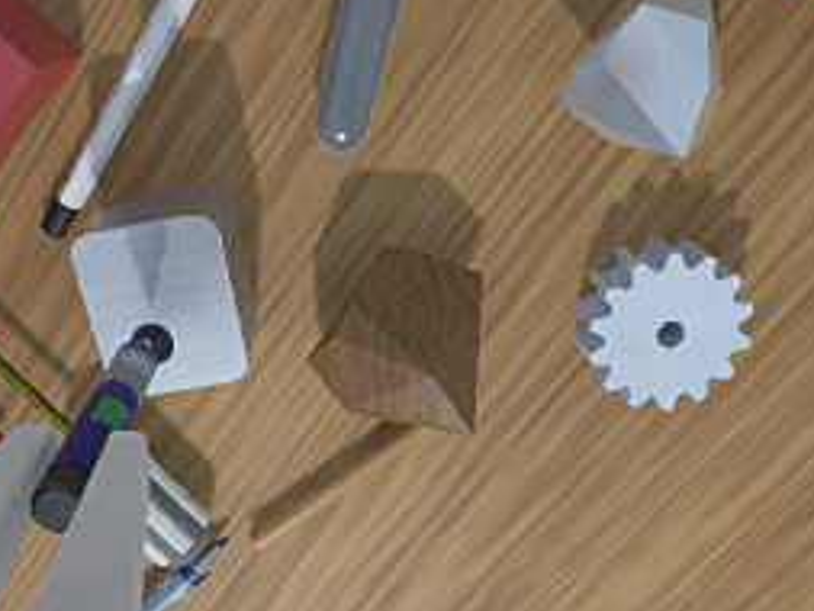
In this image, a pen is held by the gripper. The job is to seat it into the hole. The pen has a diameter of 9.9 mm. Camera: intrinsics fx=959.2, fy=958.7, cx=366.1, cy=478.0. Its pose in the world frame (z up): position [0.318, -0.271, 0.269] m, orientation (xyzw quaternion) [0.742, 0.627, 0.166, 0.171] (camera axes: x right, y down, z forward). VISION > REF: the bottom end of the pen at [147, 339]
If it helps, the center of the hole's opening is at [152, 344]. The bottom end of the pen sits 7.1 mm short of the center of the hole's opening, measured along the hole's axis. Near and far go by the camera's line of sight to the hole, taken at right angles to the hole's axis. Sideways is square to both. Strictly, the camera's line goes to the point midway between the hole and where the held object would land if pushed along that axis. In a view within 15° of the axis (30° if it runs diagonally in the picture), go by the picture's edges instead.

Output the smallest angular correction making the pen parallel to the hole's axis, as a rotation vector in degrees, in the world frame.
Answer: [0, 0, 0]
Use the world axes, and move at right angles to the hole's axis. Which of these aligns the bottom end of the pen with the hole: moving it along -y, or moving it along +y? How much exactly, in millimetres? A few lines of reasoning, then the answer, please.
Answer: Move right ≈ 1.6 mm, along [0.63, 0.77, 0.00]
Move farther from the camera ≈ 3.4 mm, along [0.77, -0.63, 0.00]
y: 1.6 × 0.77 + 3.4 × -0.63 = -0.9 mm
Final answer: 0.9 mm -y
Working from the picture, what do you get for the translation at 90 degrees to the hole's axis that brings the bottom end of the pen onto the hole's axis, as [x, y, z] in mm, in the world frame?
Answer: [3.6, -0.9, 0.0]
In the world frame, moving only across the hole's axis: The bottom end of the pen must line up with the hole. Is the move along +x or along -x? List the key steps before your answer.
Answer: Move right ≈ 1.6 mm, along [0.63, 0.77, 0.00]
Move farther from the camera ≈ 3.4 mm, along [0.77, -0.63, 0.00]
x: 1.6 × 0.63 + 3.4 × 0.77 = 3.6 mm
Final answer: +x
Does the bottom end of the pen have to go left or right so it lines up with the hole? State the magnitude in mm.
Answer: 1.6 mm right
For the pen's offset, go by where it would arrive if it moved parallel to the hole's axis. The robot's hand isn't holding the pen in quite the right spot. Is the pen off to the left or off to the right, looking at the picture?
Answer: It's off to the left.
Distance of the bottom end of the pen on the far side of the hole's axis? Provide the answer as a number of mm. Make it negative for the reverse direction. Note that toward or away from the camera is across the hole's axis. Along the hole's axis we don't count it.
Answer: -3.4
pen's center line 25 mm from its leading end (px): [127, 377]
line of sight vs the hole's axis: 22°
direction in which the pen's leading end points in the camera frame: [-0.03, -0.46, 0.89]
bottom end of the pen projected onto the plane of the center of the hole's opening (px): [152, 330]
